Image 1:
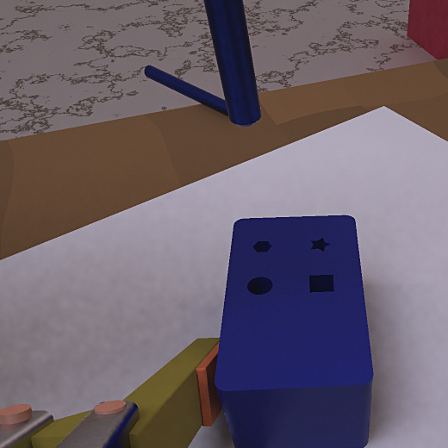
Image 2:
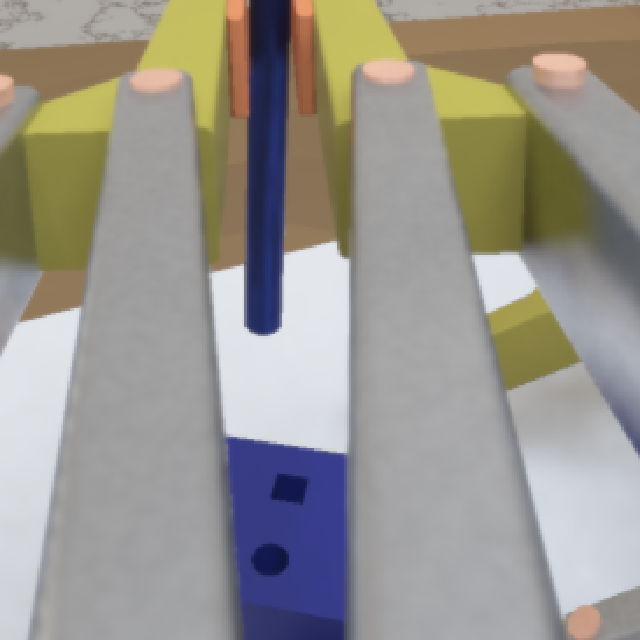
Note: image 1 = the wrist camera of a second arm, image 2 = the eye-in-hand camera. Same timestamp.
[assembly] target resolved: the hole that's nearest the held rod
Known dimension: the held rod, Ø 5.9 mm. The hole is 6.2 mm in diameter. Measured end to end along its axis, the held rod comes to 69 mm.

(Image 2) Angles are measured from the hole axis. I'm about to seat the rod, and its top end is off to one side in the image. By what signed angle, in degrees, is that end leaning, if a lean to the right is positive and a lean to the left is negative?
3°
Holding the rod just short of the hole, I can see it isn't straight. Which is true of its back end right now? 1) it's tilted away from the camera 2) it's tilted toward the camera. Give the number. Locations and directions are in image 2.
2
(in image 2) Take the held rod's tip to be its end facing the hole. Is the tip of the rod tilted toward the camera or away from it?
away
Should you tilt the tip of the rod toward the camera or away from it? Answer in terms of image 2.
toward
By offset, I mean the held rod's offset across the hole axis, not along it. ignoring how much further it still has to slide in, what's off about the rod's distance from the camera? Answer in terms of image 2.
it's too far
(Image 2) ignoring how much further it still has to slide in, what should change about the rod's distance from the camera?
make it closer
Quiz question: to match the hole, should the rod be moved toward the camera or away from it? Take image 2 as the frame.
Toward it
